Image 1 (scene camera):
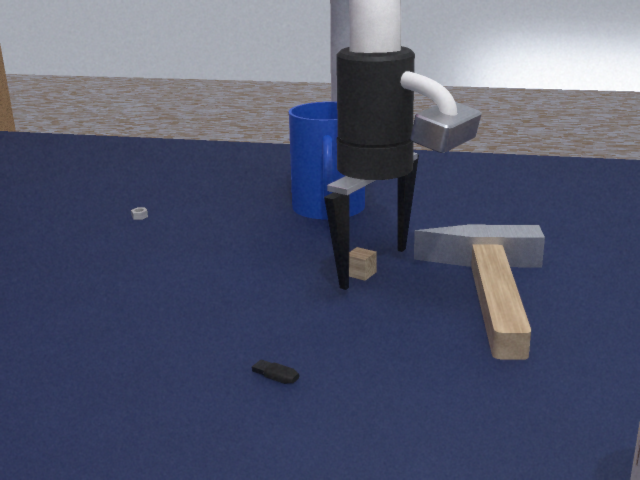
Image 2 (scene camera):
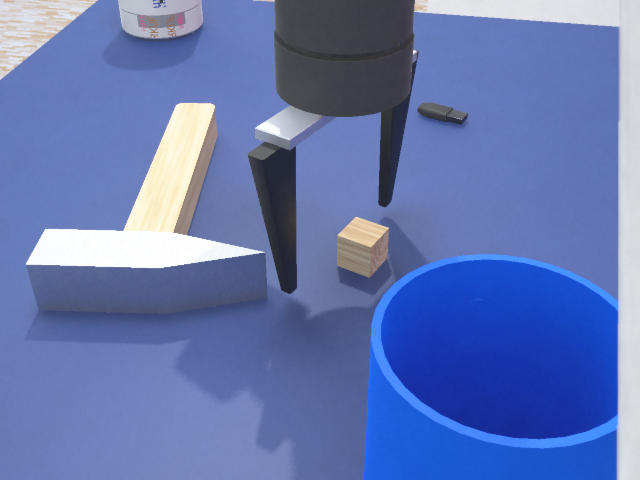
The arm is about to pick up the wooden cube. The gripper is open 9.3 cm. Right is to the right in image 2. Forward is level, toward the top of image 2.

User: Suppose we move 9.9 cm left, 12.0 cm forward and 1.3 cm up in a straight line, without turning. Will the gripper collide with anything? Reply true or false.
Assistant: true
